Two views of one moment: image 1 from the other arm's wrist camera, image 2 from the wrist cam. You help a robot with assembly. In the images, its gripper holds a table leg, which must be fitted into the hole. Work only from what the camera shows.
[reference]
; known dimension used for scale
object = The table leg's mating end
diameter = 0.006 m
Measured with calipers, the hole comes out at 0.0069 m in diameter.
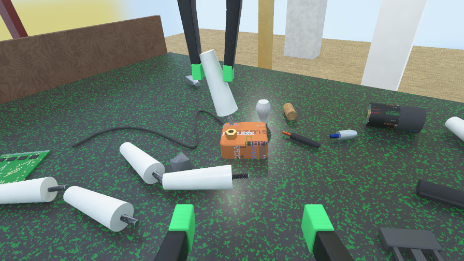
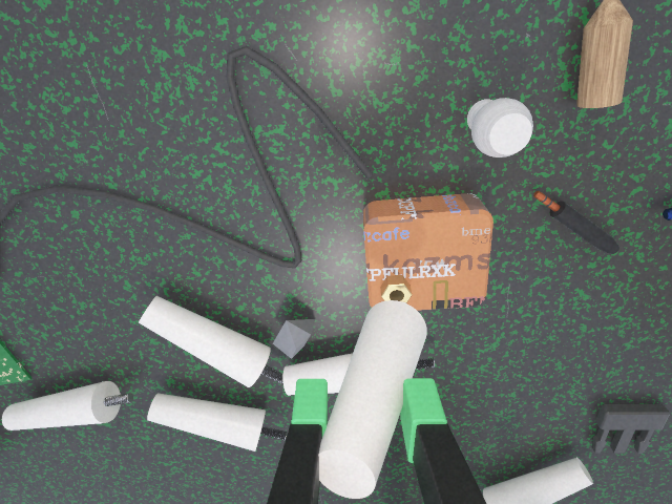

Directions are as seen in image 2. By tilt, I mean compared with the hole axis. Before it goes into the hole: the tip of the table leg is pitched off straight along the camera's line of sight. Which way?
Away from the lens
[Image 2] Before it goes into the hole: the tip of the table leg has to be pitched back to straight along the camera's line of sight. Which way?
Toward the lens
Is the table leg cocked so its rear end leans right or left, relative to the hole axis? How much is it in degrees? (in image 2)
left, 14.8°
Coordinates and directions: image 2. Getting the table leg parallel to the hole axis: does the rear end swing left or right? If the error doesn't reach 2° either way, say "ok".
right
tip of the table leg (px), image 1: (232, 124)
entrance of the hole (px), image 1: (231, 131)
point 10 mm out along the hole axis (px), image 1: (230, 124)
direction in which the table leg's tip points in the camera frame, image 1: [0.31, 0.86, 0.39]
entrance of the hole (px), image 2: (396, 296)
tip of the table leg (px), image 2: (402, 307)
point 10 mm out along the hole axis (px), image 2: (398, 309)
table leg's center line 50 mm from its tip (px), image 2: (376, 381)
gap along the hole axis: 9.7 mm
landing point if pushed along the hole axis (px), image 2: (400, 294)
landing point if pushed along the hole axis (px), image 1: (232, 131)
